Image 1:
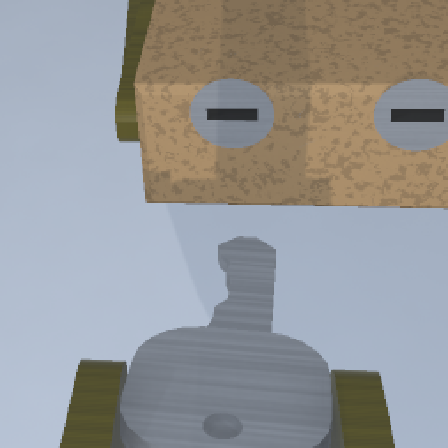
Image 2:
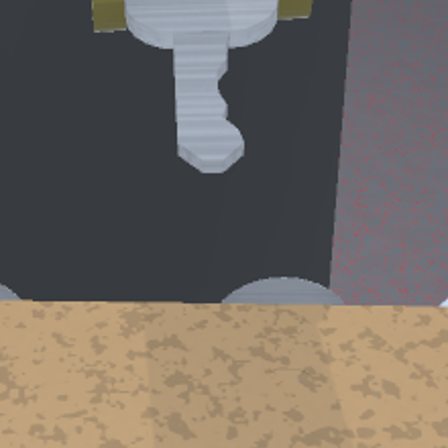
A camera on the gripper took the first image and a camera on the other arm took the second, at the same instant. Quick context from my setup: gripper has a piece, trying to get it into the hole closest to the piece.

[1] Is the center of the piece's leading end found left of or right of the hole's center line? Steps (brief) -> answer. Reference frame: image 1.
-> Tip at (247, 244), hole at (232, 114)
Gap along the axis ≈ 31.5 mm
Pushed straight in, it lands at (254, 116)
Its miss has a component of 23.0 px right
Scale that way ≈ 5.95 px/mm
Offset = 23.0 / 5.95 = 3.9 mm
=> Right
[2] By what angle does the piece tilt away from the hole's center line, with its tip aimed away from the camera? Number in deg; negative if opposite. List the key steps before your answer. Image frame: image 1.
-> If it were straight, the piece would be seen about 42° from end-on
It's seen about 28° from end-on
Its tail end leans 42 - 28 = 14° towards the camera, so its tip points away from the camera
=> 14
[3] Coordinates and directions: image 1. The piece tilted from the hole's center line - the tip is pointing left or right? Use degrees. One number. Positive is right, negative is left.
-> 2
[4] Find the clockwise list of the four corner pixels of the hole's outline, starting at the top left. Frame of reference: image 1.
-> (206, 108), (257, 108), (257, 120), (207, 120)
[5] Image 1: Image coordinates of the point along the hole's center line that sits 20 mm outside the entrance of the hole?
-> (225, 189)
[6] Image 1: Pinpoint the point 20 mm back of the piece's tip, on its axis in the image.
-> (237, 322)
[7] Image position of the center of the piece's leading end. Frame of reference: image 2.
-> (213, 166)
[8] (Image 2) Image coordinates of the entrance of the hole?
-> (280, 338)
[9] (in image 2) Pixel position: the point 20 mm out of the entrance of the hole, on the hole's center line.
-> (256, 217)
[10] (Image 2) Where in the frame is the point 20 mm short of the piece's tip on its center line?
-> (204, 58)
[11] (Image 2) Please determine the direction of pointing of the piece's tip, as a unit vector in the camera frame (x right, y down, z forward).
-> [-0.07, 0.61, -0.79]
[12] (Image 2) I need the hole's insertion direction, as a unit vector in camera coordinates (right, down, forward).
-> [-0.07, 0.40, -0.91]
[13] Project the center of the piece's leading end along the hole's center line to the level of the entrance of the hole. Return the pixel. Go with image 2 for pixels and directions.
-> (239, 342)
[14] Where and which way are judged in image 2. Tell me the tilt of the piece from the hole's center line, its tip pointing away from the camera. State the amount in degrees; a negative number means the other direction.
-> 14
